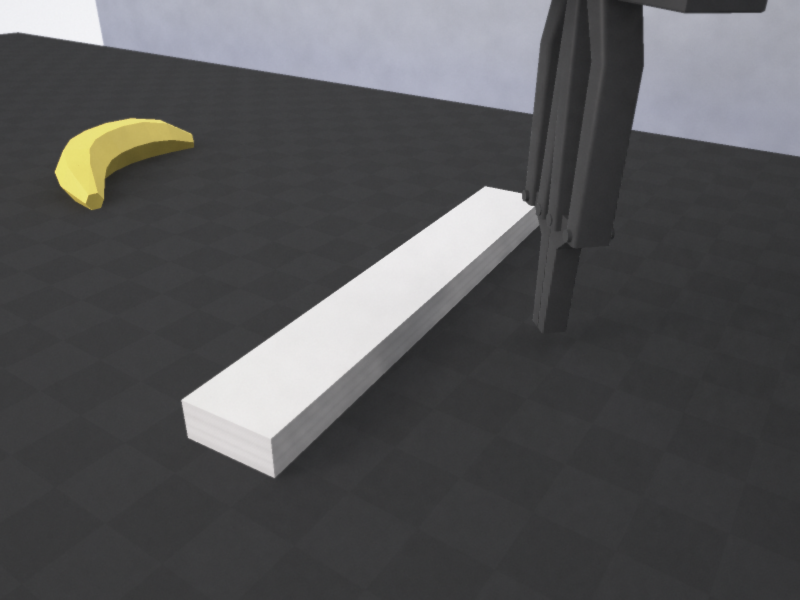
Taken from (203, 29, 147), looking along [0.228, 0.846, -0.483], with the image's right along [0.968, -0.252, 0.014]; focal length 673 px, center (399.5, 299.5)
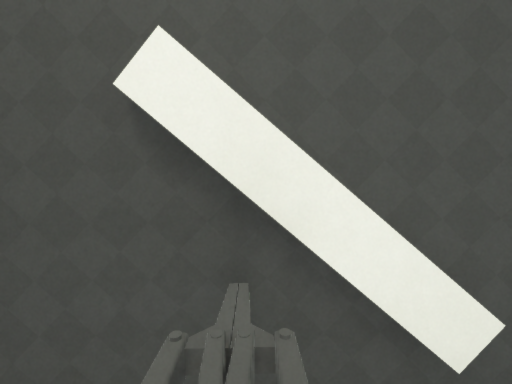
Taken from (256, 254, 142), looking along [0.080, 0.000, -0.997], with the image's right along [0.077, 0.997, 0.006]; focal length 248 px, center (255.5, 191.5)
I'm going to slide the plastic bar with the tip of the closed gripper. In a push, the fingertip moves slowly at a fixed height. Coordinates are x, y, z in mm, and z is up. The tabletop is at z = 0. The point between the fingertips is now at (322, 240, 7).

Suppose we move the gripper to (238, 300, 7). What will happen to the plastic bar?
It slides, and turns clockwise by about 25° (seen from above).
